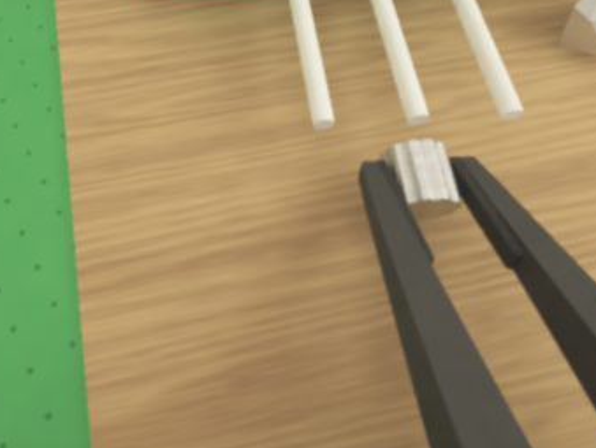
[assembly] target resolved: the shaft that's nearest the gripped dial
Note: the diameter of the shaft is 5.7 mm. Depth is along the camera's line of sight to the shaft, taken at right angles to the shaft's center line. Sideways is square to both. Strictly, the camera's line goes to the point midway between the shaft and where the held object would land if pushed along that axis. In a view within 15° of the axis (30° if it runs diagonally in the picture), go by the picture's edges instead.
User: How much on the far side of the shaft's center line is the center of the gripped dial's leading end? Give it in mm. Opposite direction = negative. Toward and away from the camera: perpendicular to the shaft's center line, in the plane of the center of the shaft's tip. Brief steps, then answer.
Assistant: Leading end at (411, 153), shaft at (418, 119)
Gap along the axis ≈ 6.4 mm
Pushed straight on, it lands at (405, 134)
Its miss has a component of 10.7 px to the far side
Scale that way ≈ 1.53 px/mm
Offset = 10.7 / 1.53 = 7.0 mm
Answer: 7.0
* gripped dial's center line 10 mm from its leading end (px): (419, 186)
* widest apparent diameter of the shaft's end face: 22 px
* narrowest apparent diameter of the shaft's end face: 9 px
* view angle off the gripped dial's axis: 66°
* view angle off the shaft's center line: 64°
